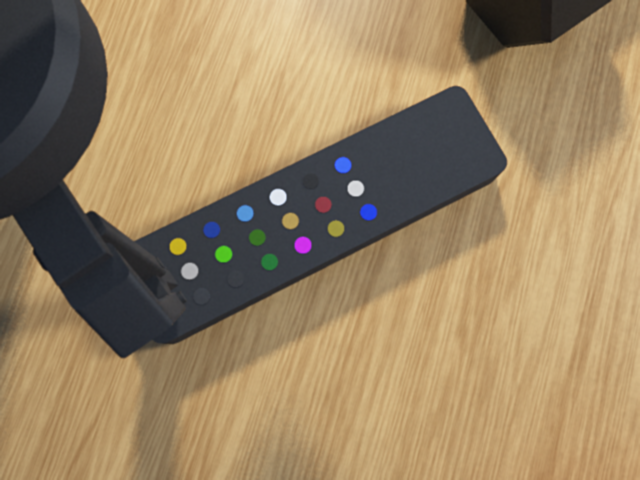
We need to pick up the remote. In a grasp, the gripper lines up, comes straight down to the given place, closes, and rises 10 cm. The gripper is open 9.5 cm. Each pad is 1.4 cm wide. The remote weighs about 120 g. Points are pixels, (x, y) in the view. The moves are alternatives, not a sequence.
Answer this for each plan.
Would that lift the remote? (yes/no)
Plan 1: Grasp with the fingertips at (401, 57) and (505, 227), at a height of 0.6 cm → yes
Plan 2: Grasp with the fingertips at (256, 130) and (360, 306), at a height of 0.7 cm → yes
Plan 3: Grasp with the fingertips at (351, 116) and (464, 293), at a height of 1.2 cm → yes
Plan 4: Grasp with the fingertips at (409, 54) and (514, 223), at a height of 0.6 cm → yes
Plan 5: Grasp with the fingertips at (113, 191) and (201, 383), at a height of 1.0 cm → yes
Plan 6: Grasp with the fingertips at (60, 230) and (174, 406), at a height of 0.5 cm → no
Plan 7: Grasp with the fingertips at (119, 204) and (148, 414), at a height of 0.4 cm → no
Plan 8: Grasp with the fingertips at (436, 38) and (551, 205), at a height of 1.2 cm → no
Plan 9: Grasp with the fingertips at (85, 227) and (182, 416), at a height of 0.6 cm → no
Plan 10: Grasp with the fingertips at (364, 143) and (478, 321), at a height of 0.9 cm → no
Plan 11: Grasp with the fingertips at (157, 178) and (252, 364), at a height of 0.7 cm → yes
